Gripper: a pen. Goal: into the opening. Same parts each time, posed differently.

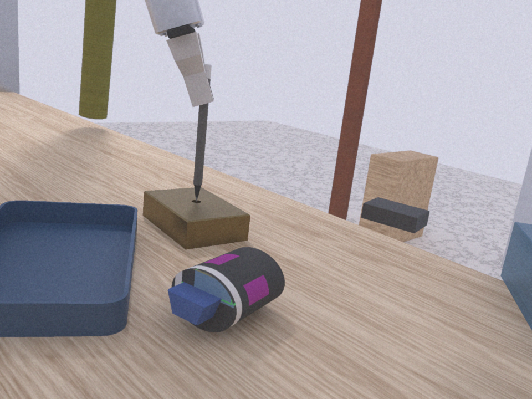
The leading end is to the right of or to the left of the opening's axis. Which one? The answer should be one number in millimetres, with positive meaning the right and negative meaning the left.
0.0
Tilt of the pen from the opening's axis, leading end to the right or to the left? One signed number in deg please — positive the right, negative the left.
0
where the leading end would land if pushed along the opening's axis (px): (196,201)
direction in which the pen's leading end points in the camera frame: [-0.11, 0.95, 0.28]

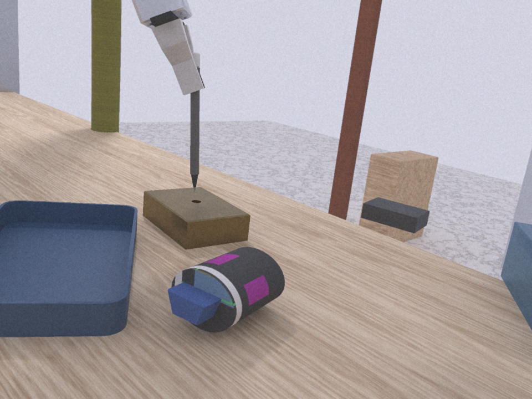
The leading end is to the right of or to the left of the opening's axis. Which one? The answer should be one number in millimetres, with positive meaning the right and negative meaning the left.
-2.4
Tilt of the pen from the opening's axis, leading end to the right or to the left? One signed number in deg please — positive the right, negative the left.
4
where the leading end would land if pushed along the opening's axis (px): (193,200)
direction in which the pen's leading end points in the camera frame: [-0.04, 0.97, 0.23]

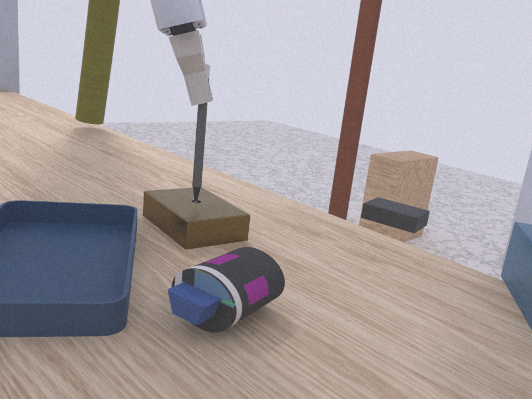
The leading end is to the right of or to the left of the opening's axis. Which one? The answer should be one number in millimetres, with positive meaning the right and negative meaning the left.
-0.5
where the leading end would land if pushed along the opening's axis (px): (195,208)
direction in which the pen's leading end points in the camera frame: [-0.08, 1.00, 0.05]

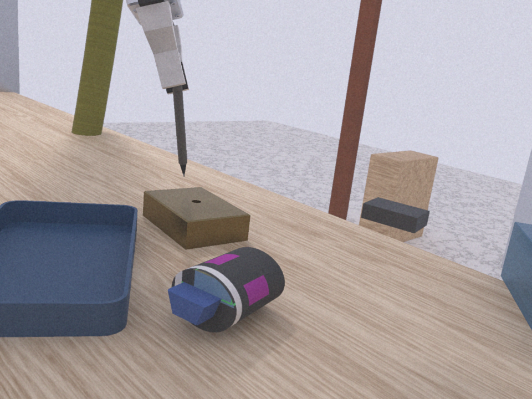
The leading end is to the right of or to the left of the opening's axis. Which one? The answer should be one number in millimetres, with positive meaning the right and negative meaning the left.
-13.4
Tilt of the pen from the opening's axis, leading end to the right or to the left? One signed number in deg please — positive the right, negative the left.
6
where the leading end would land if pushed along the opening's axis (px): (182,193)
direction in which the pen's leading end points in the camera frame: [-0.04, 0.77, 0.63]

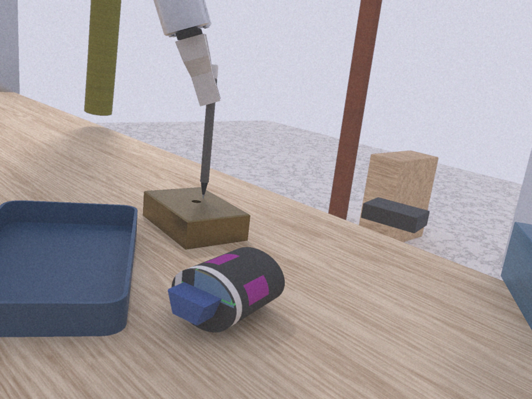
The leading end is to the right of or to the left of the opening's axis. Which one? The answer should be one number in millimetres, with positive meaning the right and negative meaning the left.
6.1
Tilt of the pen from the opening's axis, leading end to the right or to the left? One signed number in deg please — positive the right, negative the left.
0
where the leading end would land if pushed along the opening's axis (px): (203,198)
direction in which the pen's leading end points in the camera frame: [-0.11, 0.96, 0.27]

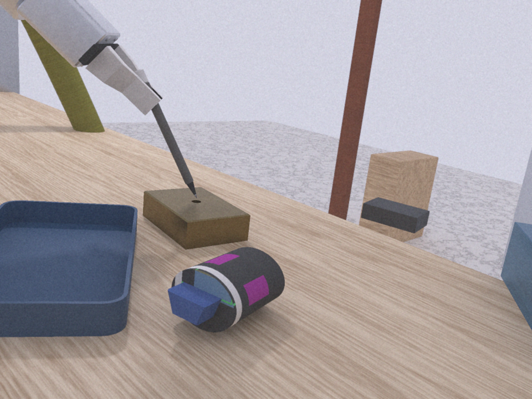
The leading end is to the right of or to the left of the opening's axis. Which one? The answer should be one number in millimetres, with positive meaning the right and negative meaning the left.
0.1
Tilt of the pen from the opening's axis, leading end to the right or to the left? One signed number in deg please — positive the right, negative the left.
28
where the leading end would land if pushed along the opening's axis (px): (196,201)
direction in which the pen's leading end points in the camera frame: [0.36, 0.88, 0.31]

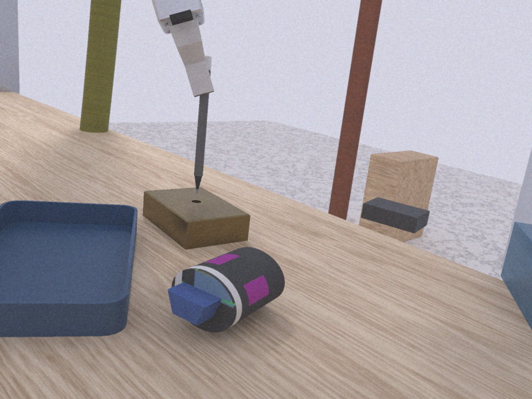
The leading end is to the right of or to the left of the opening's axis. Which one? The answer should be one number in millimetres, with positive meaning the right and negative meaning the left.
0.0
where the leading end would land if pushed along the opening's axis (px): (196,201)
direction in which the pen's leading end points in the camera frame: [-0.09, 0.99, 0.13]

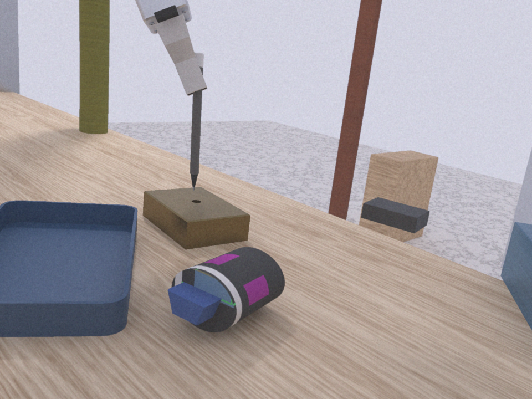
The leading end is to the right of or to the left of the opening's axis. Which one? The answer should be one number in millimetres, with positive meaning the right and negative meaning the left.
-3.3
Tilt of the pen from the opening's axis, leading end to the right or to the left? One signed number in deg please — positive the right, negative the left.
2
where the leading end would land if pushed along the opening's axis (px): (192,199)
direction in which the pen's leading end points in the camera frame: [-0.08, 0.96, 0.28]
